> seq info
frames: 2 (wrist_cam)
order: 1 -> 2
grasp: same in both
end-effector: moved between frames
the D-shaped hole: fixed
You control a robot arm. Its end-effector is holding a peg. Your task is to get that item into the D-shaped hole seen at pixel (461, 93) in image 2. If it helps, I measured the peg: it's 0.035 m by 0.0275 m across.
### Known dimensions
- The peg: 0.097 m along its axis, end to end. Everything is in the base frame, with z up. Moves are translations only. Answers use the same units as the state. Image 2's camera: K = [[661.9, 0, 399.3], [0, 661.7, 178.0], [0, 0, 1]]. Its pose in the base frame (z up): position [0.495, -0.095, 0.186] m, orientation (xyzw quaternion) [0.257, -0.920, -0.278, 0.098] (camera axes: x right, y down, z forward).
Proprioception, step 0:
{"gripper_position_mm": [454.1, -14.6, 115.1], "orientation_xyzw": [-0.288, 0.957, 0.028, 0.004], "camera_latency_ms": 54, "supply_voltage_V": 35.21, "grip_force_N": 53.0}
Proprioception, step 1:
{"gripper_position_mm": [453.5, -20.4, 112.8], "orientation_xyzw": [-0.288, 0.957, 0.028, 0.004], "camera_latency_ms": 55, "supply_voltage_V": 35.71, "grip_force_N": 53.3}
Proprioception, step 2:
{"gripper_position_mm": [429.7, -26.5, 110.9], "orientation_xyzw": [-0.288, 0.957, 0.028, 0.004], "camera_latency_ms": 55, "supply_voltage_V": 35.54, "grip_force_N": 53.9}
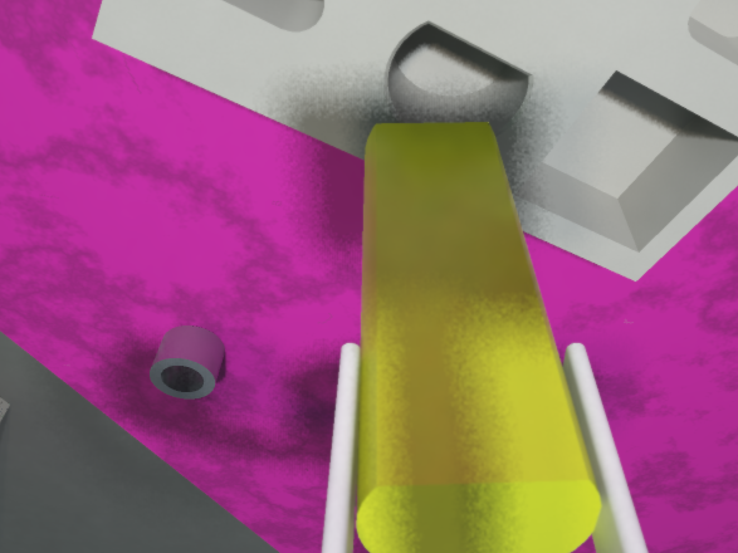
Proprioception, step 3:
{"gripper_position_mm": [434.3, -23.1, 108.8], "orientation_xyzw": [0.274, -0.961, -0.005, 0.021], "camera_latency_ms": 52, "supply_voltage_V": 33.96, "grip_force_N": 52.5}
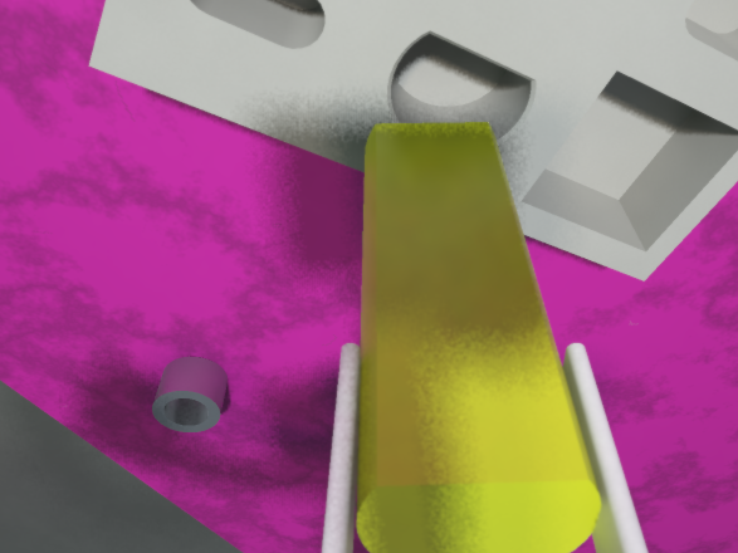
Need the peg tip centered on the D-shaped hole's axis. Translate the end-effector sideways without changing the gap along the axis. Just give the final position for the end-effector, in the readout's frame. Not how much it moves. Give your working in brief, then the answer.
Now at [434.3, -23.1, 108.8]
Move by [2.9, -18.6, 0.0]
x: 434.3 + 2.9 = 437.2
y: -23.1 - 18.6 = -41.7
z: 108.8 + 0.0 = 108.8
So: [437.2, -41.7, 108.8]
